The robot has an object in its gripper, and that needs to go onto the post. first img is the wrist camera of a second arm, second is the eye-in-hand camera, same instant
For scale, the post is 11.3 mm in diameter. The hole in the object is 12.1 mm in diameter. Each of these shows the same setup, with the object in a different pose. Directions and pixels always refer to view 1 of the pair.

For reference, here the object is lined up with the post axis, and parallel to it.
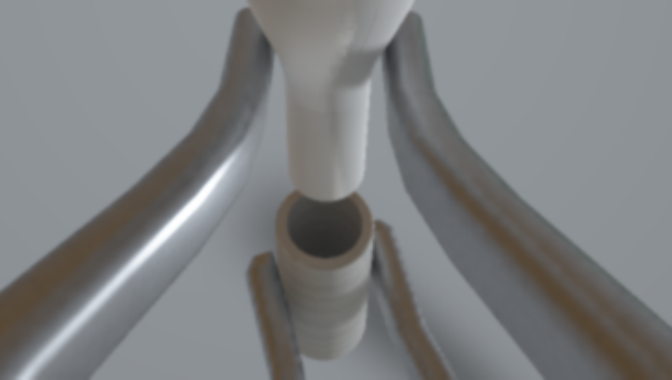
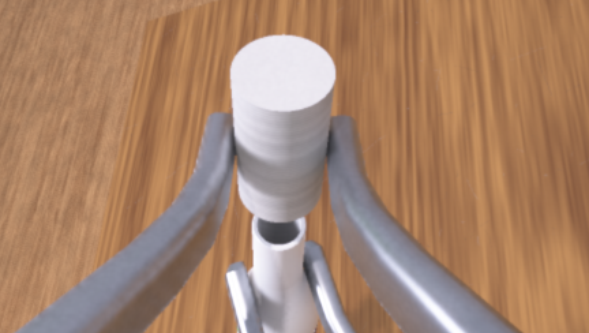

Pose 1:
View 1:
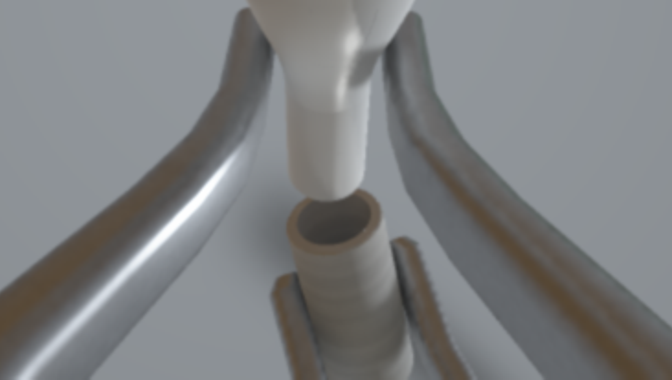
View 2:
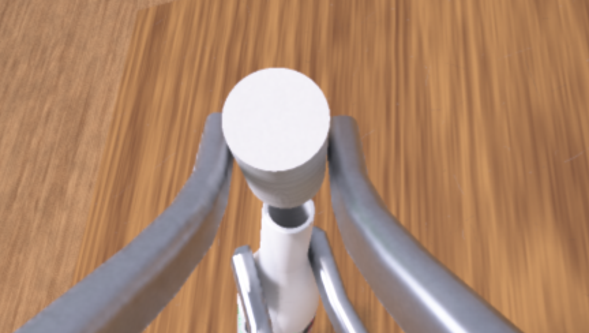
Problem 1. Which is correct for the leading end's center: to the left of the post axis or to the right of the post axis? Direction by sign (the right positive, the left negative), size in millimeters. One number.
1
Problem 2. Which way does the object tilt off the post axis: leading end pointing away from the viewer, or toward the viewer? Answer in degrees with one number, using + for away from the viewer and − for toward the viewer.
18

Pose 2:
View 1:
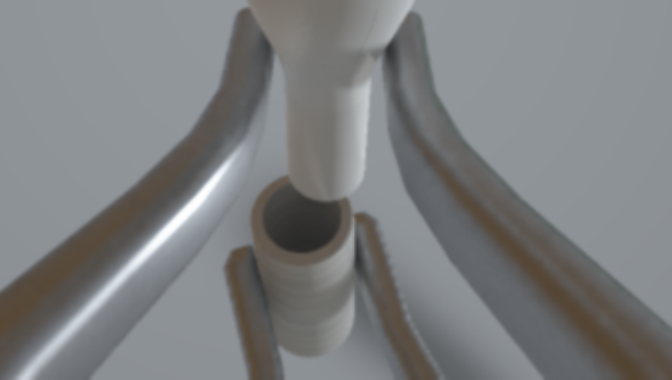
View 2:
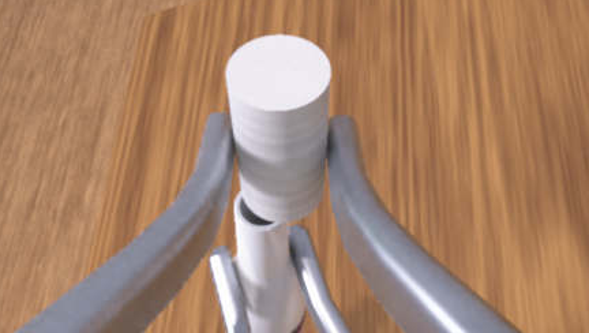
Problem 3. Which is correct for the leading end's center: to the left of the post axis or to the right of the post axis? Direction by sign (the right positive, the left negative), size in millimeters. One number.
-4
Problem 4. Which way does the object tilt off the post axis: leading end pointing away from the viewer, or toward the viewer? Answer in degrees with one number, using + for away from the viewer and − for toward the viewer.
-1

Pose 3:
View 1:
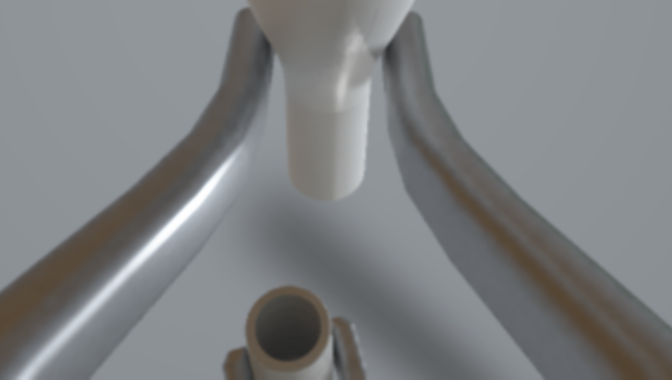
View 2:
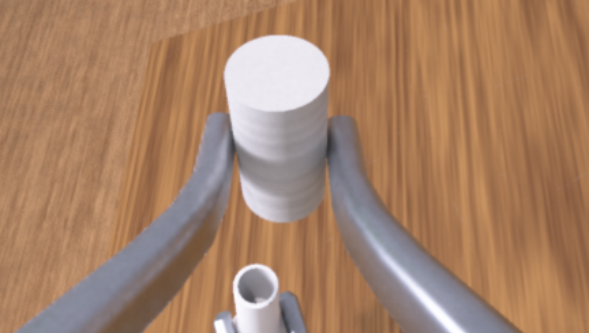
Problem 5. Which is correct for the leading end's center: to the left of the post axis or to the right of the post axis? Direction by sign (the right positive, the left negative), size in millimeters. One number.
-6
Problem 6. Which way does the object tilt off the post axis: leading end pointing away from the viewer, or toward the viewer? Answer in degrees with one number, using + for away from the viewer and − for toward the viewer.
-1

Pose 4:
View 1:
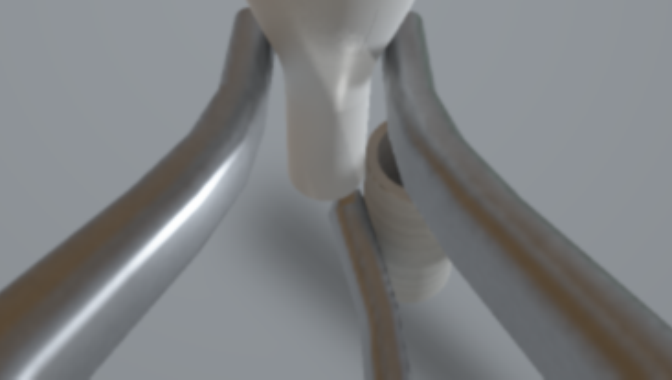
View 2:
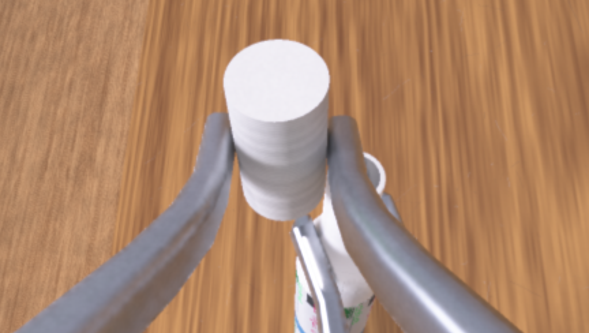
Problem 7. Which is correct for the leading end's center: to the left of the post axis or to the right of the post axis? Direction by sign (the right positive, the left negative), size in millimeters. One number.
13
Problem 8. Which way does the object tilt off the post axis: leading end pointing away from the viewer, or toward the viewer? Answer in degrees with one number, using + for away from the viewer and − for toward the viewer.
-2
